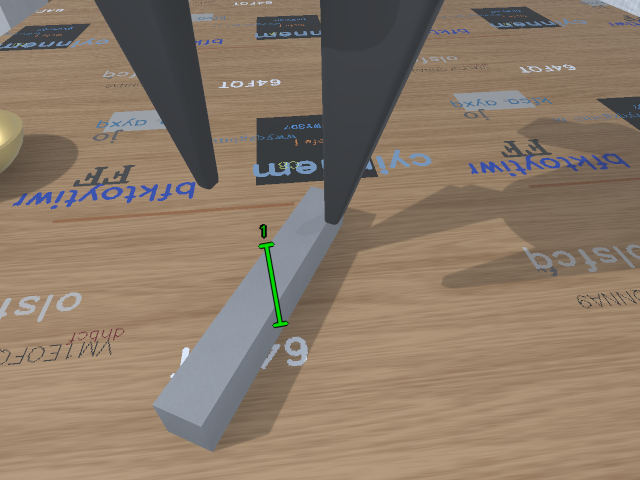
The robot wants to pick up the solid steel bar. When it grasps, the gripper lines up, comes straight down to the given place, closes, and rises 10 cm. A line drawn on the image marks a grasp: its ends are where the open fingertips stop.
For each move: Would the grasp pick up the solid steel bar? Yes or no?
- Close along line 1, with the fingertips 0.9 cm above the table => No
